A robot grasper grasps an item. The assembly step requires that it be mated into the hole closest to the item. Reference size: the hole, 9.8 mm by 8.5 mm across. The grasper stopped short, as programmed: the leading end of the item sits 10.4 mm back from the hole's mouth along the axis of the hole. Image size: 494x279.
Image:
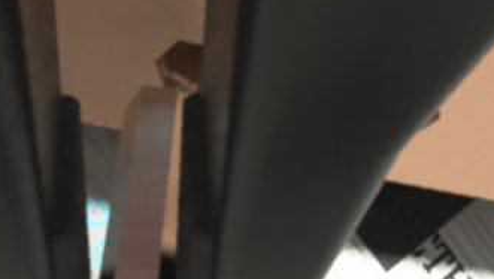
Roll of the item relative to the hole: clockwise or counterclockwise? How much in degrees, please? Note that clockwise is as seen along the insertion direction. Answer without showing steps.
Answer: 13° counterclockwise

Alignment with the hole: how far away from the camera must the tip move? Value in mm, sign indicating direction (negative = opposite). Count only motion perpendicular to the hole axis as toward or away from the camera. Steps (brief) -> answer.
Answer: Tip at [160, 108], hole at [188, 67]
Gap along the axis ≈ 10.4 mm
Pushed straight in, it lands at [161, 60]
Its miss has a component of 7.2 px toward the camera
Scale that way ≈ 5.89 px/mm
Offset = 7.2 / 5.89 = 1.2 mm
So: 1.2

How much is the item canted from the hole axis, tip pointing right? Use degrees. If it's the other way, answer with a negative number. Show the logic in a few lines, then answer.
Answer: Tip at [160, 108]
20 mm back along its center line: [147, 215]
If it were straight, that would be at [157, 215]
The difference has a component of 10.1 px left
At about 8.18 px/mm, that's 10.1 / 8.18 = 1.2 mm
Its tail end leans asin(1.2 / 20) = 3° that way, so its tip points right
So: 3

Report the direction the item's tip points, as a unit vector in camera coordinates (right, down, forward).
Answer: [0.11, -0.81, 0.58]
